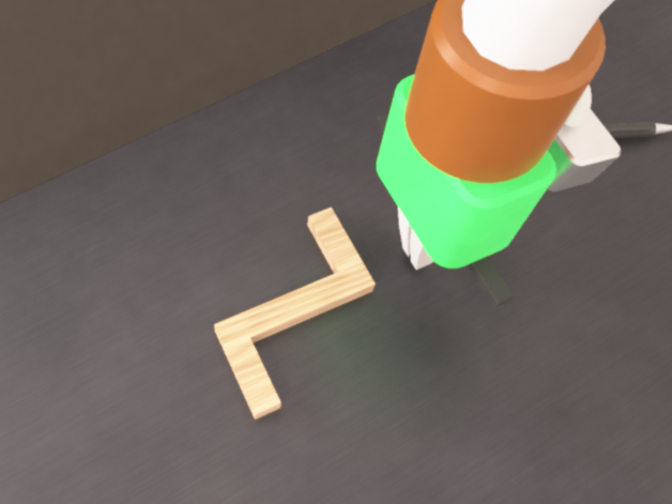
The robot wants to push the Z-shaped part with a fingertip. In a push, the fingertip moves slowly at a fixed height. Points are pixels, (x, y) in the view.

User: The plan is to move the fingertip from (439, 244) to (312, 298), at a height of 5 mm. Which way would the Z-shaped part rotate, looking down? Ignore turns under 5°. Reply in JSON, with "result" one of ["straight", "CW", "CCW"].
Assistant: {"result": "straight"}
